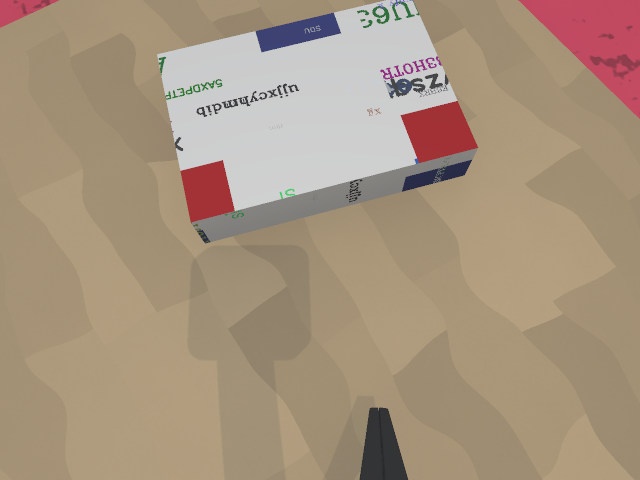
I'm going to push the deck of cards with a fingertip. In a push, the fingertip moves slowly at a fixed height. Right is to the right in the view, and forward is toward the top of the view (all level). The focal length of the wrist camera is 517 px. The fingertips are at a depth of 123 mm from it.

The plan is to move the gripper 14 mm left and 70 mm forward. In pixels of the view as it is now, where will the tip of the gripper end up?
(320, 158)

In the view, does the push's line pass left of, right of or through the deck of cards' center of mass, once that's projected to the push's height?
Through it

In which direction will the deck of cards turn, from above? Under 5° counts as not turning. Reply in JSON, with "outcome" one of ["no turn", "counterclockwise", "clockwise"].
{"outcome": "no turn"}

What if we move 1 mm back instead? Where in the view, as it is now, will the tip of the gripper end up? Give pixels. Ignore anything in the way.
(377, 419)

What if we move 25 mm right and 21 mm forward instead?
(473, 327)
